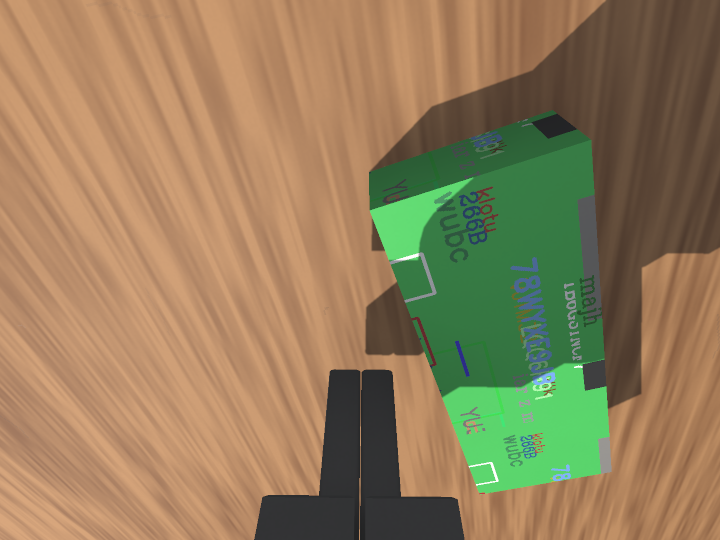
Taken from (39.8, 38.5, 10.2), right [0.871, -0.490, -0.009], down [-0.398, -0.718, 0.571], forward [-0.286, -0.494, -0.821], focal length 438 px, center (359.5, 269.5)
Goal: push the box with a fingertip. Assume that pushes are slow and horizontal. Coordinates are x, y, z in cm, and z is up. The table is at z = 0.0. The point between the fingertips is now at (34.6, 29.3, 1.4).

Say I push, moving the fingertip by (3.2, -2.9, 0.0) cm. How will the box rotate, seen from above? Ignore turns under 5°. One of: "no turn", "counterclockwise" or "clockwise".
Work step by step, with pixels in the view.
The push goes from (360, 390) to (493, 411).
In the view, it goes mostly right.
The center of mass is at (508, 344). Projected to the push's height, it's at (511, 354).
The push's line passes below the center of mass.
Pushing right, below the center of mass, turns it counterclockwise.
Answer: counterclockwise
